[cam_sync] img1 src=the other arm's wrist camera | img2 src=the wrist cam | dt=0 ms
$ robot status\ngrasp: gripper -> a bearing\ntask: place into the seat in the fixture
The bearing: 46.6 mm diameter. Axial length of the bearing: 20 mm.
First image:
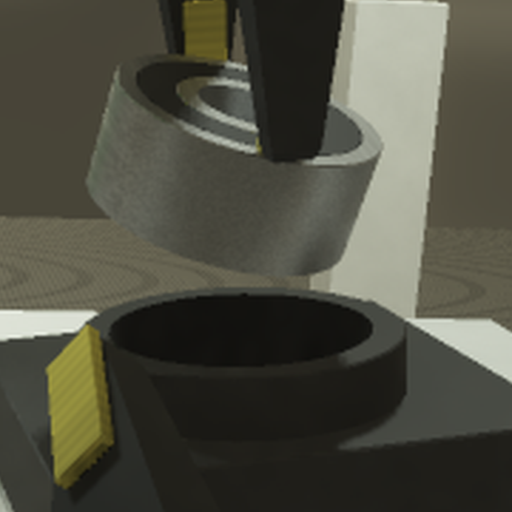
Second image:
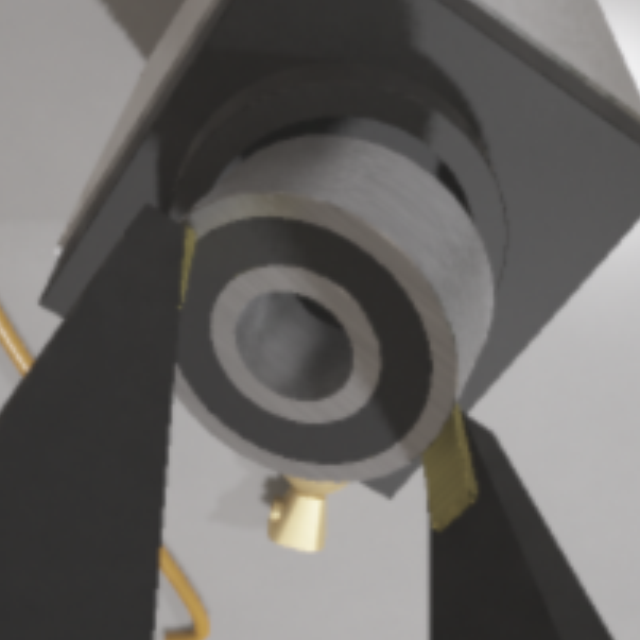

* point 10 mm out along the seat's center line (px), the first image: (237, 274)
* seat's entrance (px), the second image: (337, 248)
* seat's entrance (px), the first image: (238, 327)
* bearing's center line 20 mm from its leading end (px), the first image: (248, 106)
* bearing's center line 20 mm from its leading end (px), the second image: (293, 347)
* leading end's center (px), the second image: (342, 280)
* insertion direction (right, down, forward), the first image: [0.07, 0.97, 0.23]
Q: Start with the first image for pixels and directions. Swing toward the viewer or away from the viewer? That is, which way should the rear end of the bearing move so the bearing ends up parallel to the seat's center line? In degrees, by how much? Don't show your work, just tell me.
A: away, 11.4°
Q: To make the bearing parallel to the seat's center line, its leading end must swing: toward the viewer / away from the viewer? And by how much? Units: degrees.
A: toward, 11.4°
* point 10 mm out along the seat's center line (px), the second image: (338, 274)
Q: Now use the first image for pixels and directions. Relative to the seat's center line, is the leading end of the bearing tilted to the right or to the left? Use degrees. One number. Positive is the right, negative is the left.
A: -17.9
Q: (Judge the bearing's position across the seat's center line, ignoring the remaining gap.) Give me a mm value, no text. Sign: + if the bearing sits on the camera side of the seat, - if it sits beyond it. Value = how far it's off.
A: 4
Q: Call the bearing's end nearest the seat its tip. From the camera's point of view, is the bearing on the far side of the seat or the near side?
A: The near side
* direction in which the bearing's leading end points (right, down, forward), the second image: [0.36, -0.48, 0.80]
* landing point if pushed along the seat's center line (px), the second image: (339, 219)
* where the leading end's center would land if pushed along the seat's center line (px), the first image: (218, 333)
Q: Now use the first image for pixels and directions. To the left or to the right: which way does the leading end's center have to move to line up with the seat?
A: right
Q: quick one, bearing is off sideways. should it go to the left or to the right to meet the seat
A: to the right
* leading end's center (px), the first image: (215, 210)
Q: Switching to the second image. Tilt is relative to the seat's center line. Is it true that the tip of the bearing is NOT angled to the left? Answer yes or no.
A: yes
